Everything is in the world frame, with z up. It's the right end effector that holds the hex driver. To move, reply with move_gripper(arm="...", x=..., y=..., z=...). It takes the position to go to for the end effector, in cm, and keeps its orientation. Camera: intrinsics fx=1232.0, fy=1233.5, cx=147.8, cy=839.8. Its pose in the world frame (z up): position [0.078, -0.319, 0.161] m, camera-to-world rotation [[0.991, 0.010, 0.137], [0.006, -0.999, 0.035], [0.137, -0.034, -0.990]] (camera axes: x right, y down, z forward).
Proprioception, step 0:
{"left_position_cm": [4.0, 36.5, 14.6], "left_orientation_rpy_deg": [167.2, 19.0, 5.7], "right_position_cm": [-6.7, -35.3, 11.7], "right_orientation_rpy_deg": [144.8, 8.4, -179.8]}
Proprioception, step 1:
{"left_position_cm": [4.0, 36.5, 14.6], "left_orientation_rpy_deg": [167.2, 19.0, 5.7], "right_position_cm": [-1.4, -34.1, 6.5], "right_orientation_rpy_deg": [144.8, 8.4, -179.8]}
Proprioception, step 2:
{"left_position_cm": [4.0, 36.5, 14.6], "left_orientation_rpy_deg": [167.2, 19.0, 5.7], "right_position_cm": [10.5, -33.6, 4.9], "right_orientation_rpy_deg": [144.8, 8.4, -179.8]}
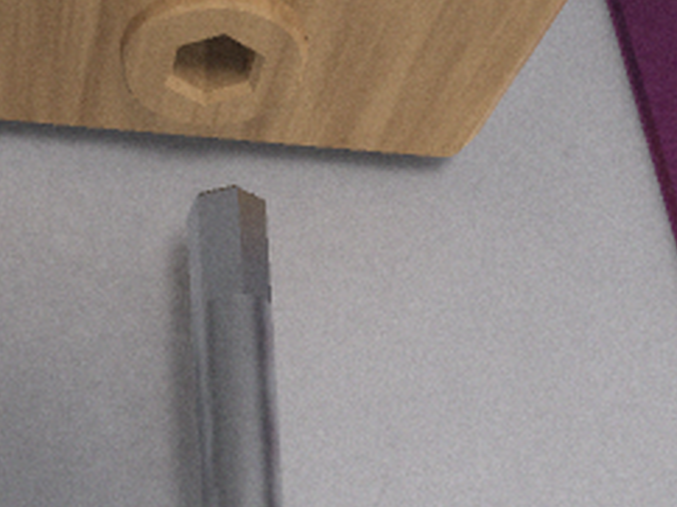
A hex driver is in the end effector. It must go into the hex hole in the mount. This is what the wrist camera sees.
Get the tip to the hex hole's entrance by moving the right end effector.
move_gripper(arm="right", x=10.3, y=-32.7, z=5.4)

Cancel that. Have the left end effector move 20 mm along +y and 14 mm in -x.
move_gripper(arm="left", x=2.6, y=38.5, z=14.6)
